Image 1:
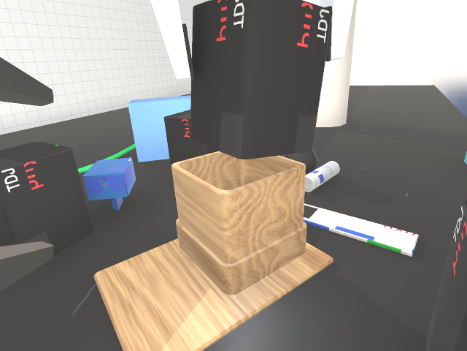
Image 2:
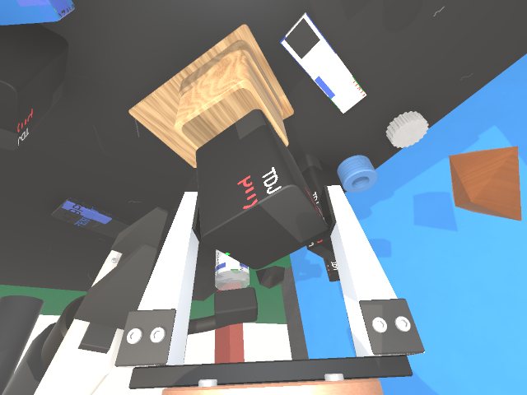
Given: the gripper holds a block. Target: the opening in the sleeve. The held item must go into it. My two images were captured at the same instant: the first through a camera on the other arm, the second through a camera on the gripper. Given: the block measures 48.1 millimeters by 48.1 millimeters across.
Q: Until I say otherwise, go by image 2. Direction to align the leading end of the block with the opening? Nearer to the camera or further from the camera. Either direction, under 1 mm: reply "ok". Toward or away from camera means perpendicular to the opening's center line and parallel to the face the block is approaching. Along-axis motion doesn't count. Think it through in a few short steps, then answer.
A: Image 2: leading end at [247, 155], opening at [234, 137]
Image 1: leading end at [249, 145], opening at [236, 164]
Let g be the gap along the axis, d the offset away from image 2's camera, and s the offset to the right in image 2
s ≈ 7.1 mm
In image 2 it looks 11.8 mm out along the axis: 0.6 g + 0.8 d - 0.03 s = 11.8
In image 1 it looks 9.7 mm out along the axis: 0.94 g - 0.34 d + 0.03 s = 9.7
Solving: g = 12.2 mm, d = 5.9 mm
Answer: Nearer
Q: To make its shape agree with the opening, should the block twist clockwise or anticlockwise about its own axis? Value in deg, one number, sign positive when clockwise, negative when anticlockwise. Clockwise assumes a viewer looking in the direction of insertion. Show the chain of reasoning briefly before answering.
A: Across its leading end, its midline runs from [218, 174] to [277, 135]
Matched to the opening, that would run from [218, 174] to [277, 135]
So it's rolled about 0°
Answer: 0
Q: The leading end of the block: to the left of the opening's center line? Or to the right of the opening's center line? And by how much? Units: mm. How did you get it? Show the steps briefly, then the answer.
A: Leading end at [247, 155], opening at [234, 137]
Gap along the axis ≈ 12.3 mm
Pushed straight in, it lands at [245, 143]
Its miss has a component of 10.7 px to the right
Scale that way ≈ 1.5 px/mm
Offset = 10.7 / 1.5 = 7.1 mm
Answer: 7.1 mm right
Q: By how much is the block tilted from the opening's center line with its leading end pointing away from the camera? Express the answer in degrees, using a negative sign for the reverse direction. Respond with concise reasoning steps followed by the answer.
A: If it were straight, the block would be seen about 41° from end-on
It's seen about 38° from end-on
Its back end leans 41 - 38 = 3° nearer to the camera, so its leading end points further from the camera
Answer: +3
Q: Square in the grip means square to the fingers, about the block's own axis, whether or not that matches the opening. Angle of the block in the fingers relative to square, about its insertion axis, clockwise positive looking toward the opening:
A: -29°
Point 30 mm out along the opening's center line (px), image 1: [233, 110]
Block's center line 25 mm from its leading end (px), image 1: [253, 95]
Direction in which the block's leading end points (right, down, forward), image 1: [-0.06, 0.96, 0.29]
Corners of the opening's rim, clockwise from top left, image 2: [177, 128], [245, 84], [285, 144], [227, 174]
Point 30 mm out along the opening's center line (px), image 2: [236, 168]
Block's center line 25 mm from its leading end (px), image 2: [254, 181]
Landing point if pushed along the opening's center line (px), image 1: [250, 167]
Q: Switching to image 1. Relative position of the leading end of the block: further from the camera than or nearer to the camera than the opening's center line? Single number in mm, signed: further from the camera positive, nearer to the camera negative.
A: -5.1
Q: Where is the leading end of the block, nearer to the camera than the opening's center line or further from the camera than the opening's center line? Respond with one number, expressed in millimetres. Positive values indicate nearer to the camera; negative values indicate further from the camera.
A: +5.1
